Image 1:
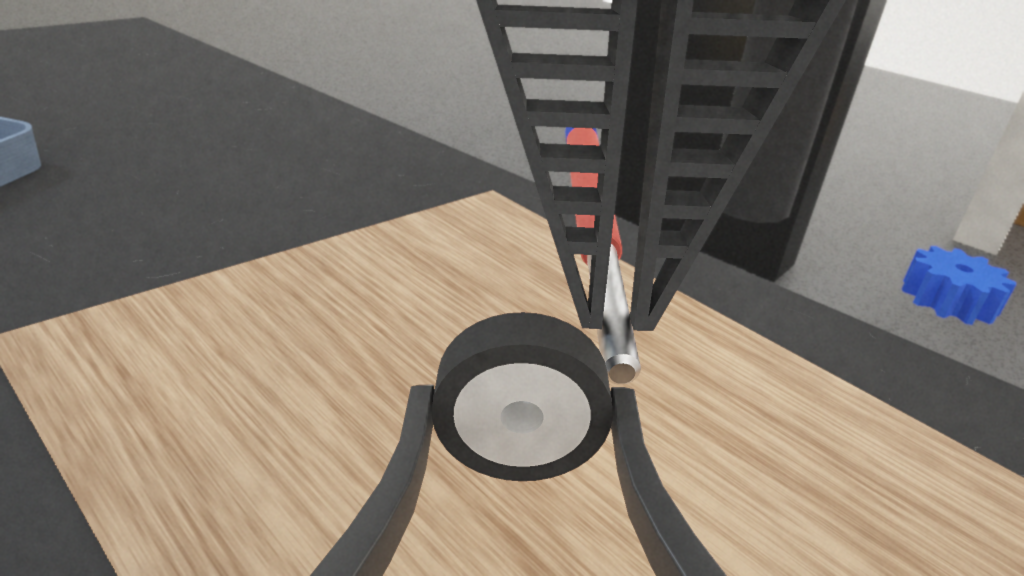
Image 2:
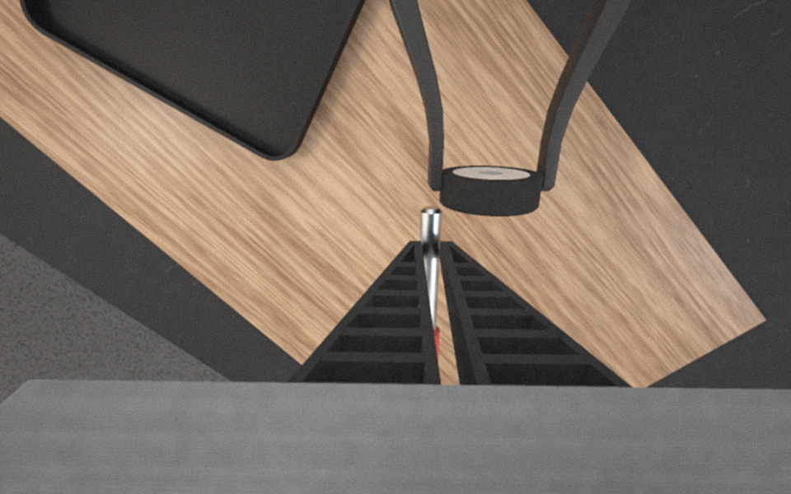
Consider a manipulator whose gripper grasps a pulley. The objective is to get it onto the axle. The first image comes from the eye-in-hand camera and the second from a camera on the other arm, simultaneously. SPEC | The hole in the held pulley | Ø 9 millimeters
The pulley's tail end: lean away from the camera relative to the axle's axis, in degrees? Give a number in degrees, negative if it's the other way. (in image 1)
0

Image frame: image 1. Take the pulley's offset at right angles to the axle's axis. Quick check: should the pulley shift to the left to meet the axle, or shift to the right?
It should shift to the right.
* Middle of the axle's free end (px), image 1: (622, 373)
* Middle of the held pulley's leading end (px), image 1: (522, 380)
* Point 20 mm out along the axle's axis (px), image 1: (633, 436)
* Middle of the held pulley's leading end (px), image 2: (487, 203)
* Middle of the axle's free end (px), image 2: (431, 207)
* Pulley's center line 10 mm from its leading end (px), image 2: (490, 178)
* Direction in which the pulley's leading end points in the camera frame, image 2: [0.00, 0.93, 0.37]
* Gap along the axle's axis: 1.1 mm
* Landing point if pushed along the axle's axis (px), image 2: (487, 206)
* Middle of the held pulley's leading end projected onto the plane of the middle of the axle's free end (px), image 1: (522, 377)

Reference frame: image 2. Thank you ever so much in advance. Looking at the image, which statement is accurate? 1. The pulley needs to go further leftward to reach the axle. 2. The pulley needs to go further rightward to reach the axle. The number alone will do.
1

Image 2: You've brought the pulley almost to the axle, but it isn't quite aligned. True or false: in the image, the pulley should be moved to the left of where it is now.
True
